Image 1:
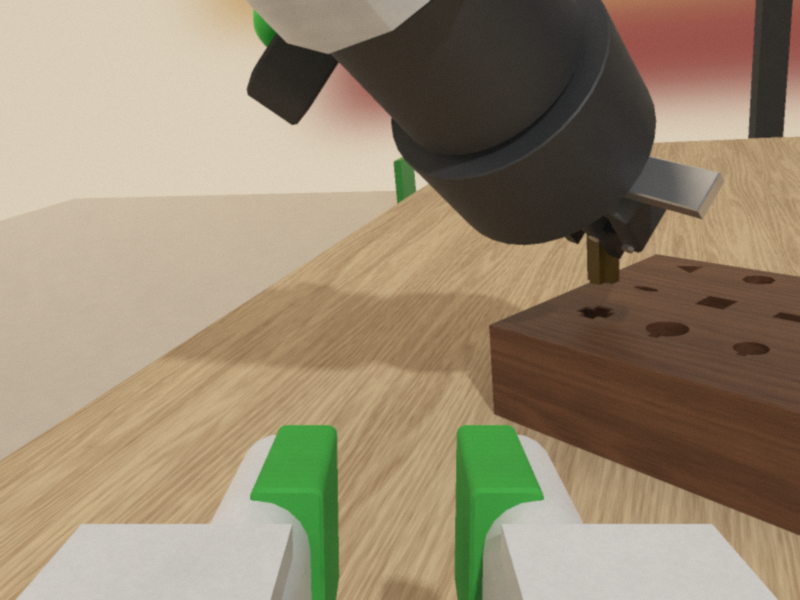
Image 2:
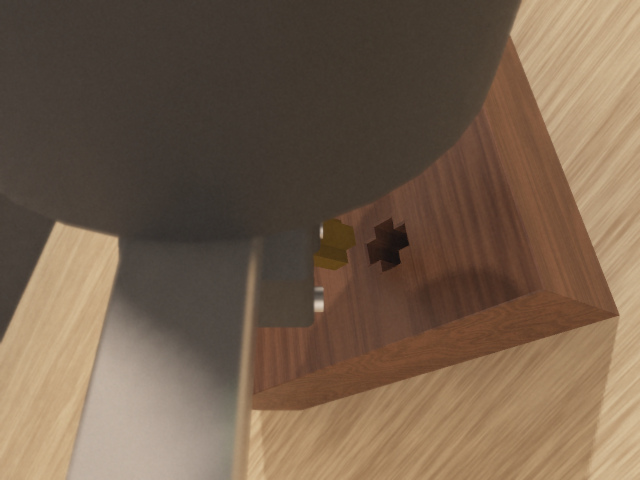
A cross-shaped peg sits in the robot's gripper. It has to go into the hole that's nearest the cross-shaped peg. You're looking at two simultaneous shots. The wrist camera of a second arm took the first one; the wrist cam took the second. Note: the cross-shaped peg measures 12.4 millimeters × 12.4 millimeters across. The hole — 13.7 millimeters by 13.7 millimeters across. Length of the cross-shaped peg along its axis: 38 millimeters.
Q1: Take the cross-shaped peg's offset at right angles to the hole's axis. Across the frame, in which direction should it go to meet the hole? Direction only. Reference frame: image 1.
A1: left

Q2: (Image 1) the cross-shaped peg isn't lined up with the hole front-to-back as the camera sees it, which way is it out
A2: back, away from the camera
